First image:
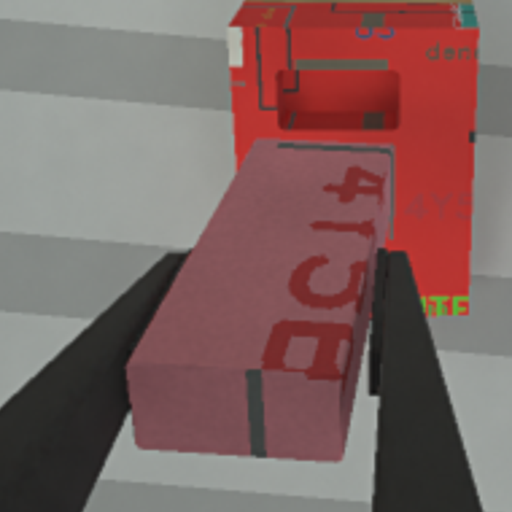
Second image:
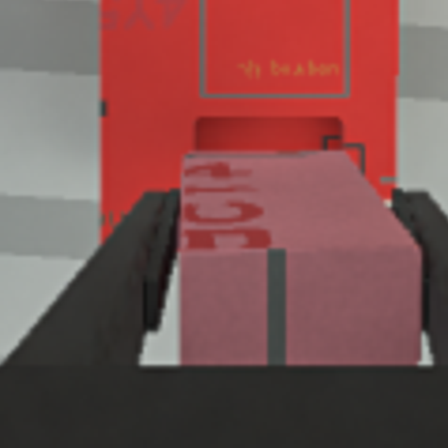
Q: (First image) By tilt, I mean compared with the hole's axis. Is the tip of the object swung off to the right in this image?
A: Yes.

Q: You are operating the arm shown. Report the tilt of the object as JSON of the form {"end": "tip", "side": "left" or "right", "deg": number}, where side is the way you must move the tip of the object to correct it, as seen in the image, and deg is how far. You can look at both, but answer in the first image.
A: {"end": "tip", "side": "left", "deg": 5}
